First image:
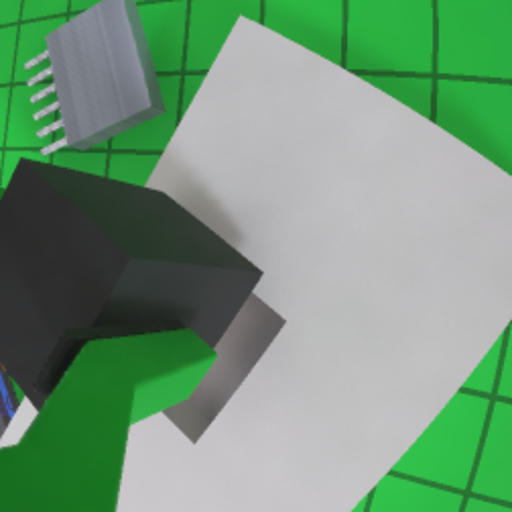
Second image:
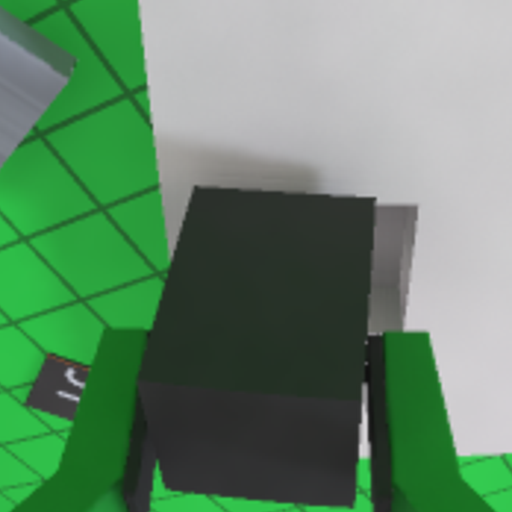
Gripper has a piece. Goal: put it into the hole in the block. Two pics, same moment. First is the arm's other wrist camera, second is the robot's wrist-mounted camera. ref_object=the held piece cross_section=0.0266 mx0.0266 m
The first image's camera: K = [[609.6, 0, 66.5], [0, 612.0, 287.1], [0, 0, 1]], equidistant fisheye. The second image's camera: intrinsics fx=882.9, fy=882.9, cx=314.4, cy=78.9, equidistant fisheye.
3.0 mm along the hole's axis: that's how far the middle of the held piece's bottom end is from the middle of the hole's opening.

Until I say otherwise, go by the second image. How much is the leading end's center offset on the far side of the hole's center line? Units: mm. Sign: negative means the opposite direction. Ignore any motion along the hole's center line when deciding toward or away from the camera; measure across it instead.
-6.8

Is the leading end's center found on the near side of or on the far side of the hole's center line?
Near side

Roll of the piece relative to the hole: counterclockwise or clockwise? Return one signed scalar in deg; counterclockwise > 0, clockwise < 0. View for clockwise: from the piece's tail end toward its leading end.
1

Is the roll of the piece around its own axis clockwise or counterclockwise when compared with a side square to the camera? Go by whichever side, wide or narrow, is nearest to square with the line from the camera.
Counterclockwise

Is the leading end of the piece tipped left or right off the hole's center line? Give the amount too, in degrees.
Right, 5°

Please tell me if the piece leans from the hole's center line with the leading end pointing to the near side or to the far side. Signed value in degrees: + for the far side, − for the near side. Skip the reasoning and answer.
0

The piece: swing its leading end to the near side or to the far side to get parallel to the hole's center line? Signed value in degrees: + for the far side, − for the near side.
0
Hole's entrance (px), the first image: (182,334)
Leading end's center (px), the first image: (174,289)
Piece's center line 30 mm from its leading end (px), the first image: (57,283)
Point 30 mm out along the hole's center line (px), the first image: (81,350)
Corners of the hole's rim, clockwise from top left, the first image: (167,222), (286,321), (194,444), (95,343)
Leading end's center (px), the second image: (285,256)
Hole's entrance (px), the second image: (317,272)
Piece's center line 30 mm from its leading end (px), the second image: (259,416)
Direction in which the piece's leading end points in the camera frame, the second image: [0.09, -0.56, 0.82]
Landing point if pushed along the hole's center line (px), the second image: (286,242)
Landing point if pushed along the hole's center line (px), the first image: (182,289)

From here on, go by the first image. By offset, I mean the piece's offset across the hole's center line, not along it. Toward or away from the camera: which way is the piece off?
Toward the camera

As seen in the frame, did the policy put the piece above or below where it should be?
Above

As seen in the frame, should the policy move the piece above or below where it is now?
Below
